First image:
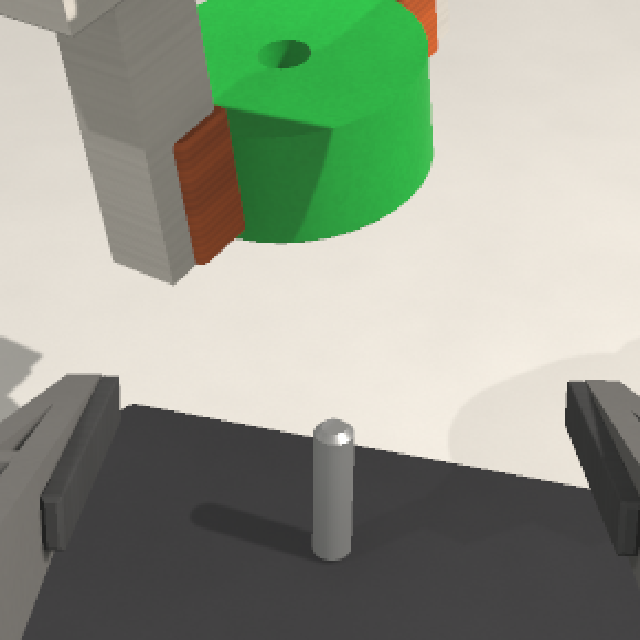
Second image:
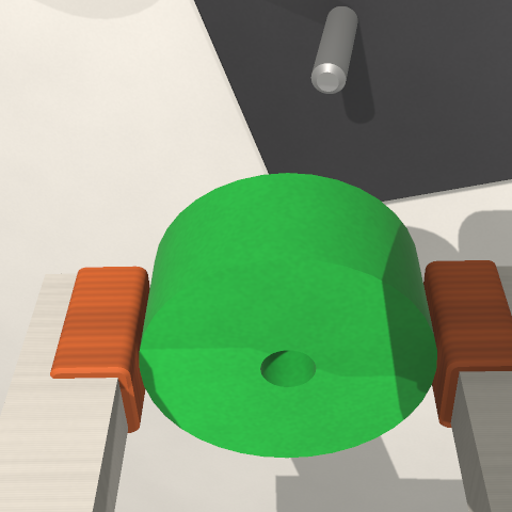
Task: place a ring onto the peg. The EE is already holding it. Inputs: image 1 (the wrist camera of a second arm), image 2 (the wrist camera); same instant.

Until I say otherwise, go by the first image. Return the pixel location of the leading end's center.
[297, 159]
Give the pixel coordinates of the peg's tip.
[334, 426]
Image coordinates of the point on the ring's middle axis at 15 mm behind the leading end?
[286, 73]
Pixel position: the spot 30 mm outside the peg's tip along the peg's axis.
[337, 275]
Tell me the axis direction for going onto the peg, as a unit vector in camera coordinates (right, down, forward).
[-0.03, 0.80, 0.60]
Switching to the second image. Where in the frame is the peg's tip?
[327, 82]
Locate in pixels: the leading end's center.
[286, 277]
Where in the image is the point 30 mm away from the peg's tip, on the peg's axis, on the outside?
[306, 170]
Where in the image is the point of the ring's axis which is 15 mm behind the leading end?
[287, 351]
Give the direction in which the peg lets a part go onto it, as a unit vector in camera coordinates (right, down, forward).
[0.17, -0.58, 0.80]
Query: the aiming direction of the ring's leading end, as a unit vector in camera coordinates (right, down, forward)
[-0.01, -0.59, 0.81]
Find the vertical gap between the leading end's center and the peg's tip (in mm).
47.4 mm
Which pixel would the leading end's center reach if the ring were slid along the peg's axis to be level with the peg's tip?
[323, 116]
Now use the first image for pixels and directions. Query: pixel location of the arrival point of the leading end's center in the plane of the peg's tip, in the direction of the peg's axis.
[297, 407]
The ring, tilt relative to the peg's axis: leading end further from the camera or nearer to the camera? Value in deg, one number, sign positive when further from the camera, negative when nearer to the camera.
8
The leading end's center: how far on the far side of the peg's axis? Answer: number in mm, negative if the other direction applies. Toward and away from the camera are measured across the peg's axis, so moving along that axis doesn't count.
5.2
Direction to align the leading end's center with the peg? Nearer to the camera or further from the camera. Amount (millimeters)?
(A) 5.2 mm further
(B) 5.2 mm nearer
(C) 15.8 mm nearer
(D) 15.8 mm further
B
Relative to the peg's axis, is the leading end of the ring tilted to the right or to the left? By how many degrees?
Right, 6°
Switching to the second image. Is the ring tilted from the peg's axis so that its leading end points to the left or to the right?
Left
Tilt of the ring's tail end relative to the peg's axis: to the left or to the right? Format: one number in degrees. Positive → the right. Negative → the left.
10
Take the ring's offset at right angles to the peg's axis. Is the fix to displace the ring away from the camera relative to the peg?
No
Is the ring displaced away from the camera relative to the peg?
Yes
